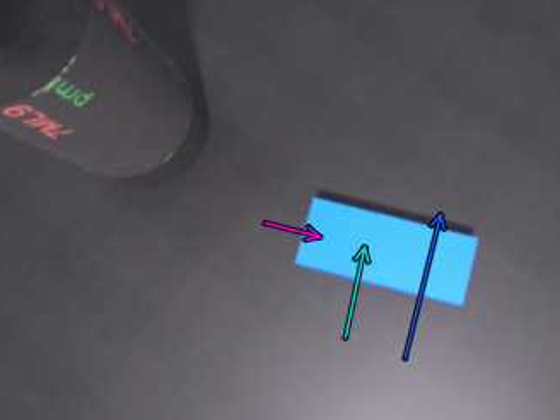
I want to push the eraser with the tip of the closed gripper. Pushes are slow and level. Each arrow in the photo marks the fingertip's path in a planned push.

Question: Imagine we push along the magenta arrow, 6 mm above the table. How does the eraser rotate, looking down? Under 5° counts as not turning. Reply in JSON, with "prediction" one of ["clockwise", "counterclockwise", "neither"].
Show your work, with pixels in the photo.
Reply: The push goes from [264, 222] to [319, 236].
In the photo, it goes mostly right.
The center of mass is at [387, 252].
The push's line passes through the center of mass.
Pushing right, through the center of mass, slides it with almost no turn.
Answer: {"prediction": "neither"}
